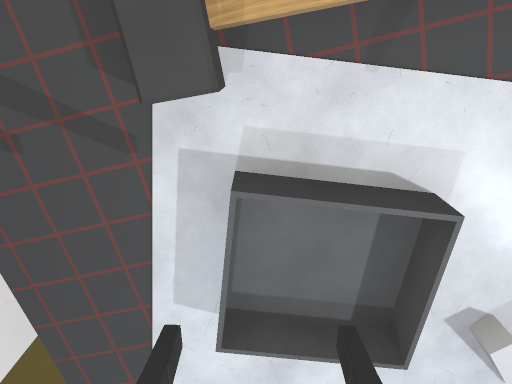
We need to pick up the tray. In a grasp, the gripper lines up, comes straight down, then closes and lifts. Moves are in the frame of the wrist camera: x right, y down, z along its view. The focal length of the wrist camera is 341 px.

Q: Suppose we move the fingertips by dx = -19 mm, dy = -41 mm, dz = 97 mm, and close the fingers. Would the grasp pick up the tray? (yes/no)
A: yes

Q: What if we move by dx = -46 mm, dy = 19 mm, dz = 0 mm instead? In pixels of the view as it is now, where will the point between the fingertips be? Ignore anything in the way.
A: (150, 380)

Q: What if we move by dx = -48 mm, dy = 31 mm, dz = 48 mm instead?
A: (173, 355)

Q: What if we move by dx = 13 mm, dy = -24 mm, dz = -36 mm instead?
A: (299, 309)

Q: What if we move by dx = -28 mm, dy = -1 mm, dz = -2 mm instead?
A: (193, 335)

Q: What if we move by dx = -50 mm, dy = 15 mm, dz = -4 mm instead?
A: (138, 377)

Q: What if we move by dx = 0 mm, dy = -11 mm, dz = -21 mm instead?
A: (259, 329)

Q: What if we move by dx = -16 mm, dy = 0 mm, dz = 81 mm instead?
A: (234, 284)
